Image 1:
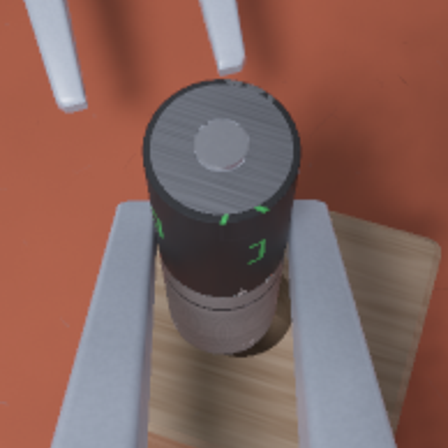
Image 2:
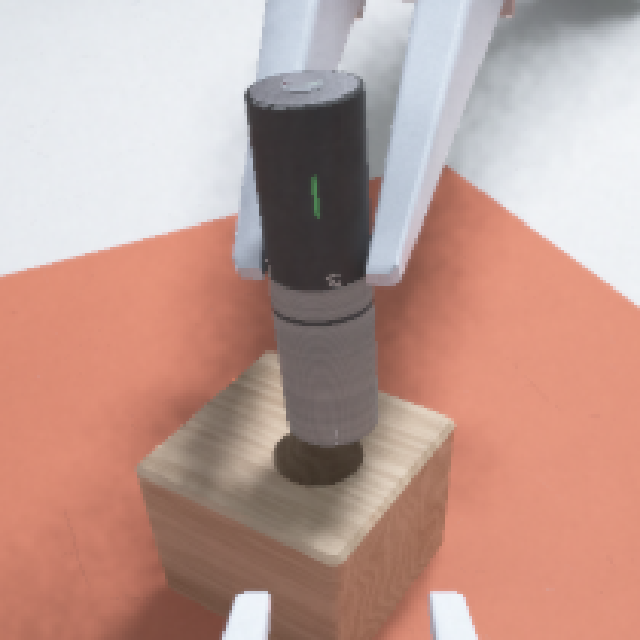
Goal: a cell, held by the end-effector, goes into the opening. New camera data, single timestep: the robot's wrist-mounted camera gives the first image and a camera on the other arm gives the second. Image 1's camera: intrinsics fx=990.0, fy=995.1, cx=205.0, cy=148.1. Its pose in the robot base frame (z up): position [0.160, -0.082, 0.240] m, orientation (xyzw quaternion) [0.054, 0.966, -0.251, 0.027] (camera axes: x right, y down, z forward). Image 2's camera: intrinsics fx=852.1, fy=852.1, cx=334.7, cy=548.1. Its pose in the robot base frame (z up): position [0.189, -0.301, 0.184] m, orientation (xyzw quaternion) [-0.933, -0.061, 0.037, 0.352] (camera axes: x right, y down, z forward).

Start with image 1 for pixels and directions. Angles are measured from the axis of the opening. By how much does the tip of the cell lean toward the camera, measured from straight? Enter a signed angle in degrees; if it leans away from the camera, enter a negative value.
-4°
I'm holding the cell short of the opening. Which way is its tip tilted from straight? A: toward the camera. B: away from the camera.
B
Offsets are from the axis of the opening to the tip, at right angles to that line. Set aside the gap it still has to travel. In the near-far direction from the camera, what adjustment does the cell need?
Move it farther from the camera.
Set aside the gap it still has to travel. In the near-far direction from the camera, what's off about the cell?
It's too near the camera.
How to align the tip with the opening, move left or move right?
Right
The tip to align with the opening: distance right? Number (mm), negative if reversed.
3.7
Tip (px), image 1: (222, 301)
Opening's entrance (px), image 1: (241, 305)
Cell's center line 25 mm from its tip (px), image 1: (222, 259)
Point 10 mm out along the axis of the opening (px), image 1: (239, 287)
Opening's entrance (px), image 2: (318, 454)
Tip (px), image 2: (333, 419)
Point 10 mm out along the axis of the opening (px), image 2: (316, 421)
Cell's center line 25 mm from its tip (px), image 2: (324, 321)
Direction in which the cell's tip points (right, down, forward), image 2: [0.07, 0.72, 0.69]
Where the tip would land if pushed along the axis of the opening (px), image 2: (334, 449)
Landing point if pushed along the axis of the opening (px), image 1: (225, 317)
